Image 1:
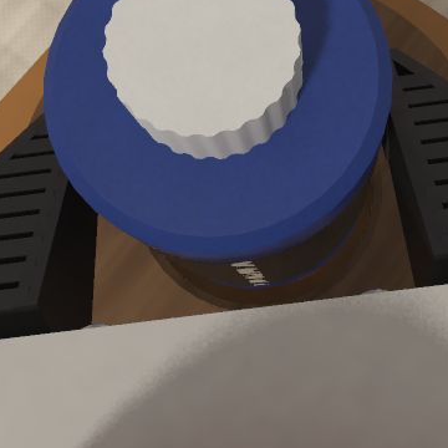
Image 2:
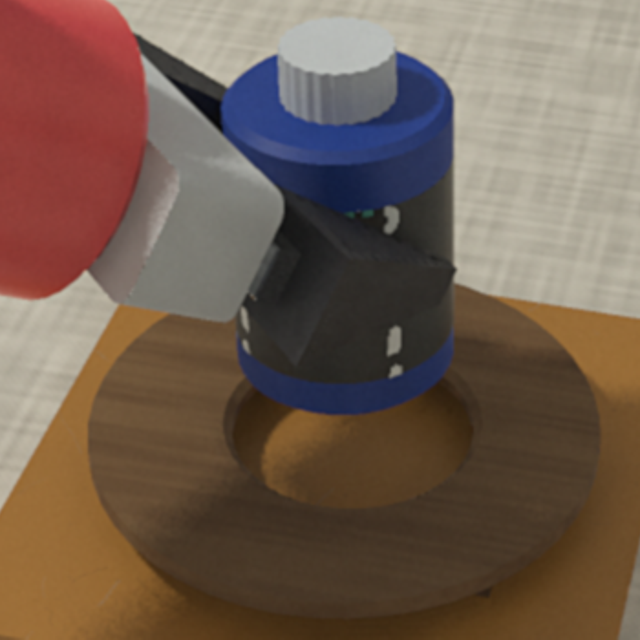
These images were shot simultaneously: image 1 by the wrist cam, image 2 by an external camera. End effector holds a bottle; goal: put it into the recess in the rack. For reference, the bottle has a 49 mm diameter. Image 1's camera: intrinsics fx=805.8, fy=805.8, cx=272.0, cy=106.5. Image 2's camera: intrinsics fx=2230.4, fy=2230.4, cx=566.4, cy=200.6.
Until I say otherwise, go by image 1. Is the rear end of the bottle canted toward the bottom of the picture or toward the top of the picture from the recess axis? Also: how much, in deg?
1° down
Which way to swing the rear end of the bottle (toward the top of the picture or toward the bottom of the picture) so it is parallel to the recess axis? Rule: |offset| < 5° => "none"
none
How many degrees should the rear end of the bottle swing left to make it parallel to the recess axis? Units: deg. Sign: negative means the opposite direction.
-2
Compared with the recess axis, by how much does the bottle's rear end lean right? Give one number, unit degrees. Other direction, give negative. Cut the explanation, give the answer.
-2
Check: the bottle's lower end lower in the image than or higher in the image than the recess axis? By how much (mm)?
1.8 mm lower
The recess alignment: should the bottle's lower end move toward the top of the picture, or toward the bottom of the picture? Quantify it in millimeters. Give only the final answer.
1.8 mm up
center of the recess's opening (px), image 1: (258, 185)
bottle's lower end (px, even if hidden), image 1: (254, 174)
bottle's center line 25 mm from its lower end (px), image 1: (243, 147)
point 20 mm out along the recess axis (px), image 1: (254, 166)
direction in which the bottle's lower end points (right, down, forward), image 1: [0.06, 0.28, 0.96]
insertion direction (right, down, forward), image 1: [0.02, 0.30, 0.95]
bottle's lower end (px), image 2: (346, 353)
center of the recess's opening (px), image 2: (353, 419)
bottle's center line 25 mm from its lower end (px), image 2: (343, 263)
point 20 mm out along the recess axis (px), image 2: (353, 352)
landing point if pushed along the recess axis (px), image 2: (346, 421)
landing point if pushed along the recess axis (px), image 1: (257, 192)
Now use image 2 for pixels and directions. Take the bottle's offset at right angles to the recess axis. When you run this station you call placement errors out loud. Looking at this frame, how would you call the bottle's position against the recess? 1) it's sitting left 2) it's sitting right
1
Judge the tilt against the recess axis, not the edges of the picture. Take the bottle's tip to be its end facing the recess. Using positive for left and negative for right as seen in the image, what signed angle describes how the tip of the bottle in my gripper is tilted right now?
-2°
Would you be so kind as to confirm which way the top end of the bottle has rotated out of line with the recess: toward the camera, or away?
Away
